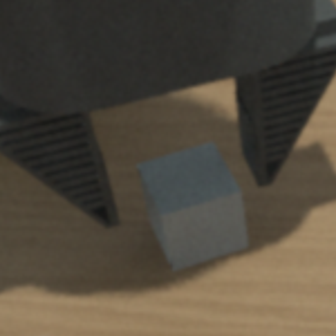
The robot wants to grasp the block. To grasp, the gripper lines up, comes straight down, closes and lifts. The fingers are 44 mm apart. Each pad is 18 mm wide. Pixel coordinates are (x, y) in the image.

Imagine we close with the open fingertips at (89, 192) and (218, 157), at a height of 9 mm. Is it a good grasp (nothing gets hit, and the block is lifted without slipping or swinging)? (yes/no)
no
